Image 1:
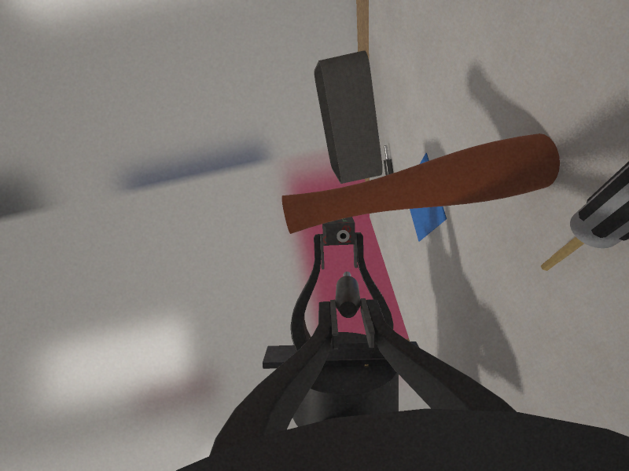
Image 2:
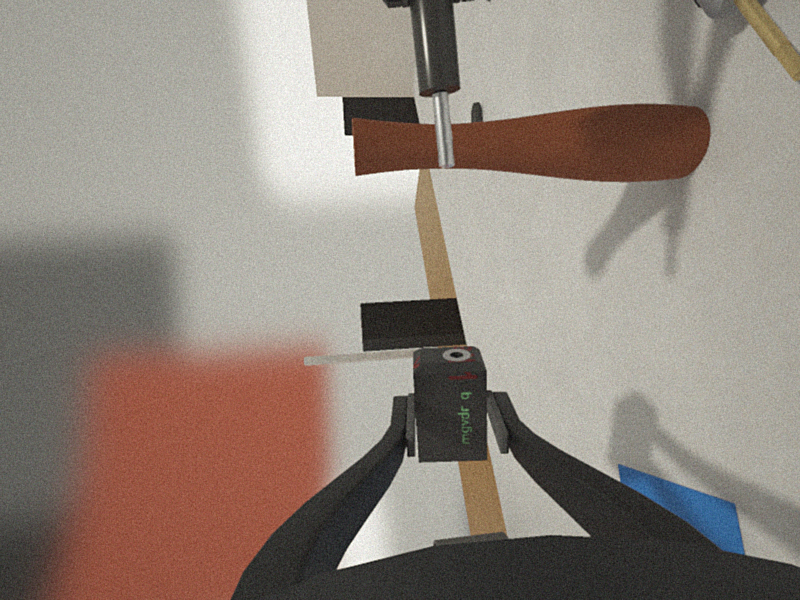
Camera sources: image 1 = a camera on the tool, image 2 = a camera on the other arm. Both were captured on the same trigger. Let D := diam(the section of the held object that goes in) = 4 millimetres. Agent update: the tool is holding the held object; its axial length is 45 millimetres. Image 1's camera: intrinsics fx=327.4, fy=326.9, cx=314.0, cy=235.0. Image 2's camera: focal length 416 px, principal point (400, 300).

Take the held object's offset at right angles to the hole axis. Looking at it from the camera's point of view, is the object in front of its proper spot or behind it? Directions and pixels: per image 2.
front
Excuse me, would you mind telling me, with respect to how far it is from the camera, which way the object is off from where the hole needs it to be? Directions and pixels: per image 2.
Too near the camera
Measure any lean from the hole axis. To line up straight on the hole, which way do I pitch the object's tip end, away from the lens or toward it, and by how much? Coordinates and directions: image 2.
Away from the lens, 5°
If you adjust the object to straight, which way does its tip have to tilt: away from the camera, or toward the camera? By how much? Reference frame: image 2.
Away from the camera, 5 degrees
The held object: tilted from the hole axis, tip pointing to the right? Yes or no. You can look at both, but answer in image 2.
Yes
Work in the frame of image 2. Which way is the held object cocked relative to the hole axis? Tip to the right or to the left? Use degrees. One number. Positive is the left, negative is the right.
-4
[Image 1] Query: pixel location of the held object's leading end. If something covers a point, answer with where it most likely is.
(347, 274)
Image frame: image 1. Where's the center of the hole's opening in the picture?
(343, 236)
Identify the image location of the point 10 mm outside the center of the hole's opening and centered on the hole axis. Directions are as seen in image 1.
(344, 240)
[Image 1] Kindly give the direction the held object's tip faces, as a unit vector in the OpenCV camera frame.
[0.09, -0.18, 0.98]
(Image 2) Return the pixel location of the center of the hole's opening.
(456, 354)
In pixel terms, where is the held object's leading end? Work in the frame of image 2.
(447, 167)
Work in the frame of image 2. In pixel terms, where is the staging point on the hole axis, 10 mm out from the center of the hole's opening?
(455, 324)
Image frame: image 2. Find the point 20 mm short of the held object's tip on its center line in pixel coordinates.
(438, 82)
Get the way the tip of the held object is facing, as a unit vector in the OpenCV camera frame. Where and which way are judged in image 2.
[0.13, 0.97, 0.22]
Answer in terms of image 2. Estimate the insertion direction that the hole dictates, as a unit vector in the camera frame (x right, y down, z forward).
[0.07, 0.95, 0.31]
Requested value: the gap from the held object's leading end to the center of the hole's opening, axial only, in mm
56
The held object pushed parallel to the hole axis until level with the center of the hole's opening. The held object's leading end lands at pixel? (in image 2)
(453, 363)
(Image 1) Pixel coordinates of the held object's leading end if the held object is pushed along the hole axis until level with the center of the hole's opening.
(340, 243)
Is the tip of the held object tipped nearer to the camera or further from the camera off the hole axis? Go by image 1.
Further
